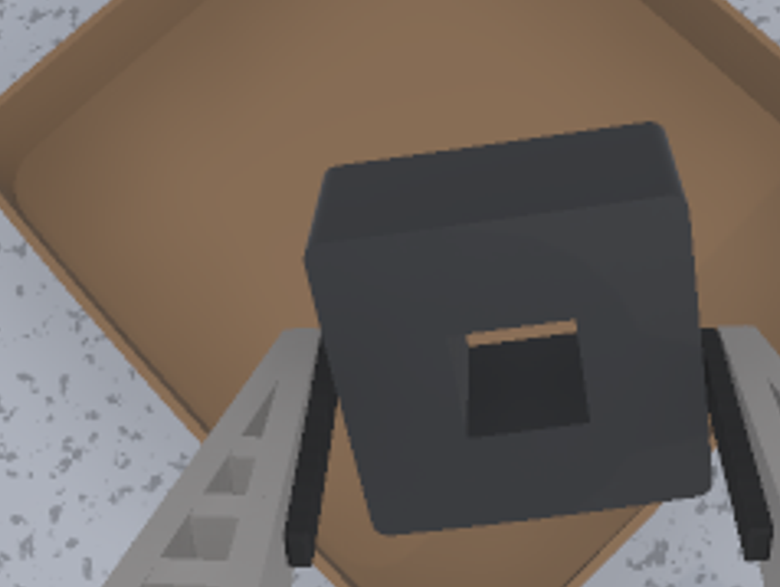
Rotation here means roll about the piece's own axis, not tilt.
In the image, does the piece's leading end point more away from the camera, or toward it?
away
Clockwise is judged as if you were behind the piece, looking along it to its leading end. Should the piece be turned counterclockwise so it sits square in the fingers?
no
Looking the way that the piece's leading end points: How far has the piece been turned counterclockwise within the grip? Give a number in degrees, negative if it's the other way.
+9
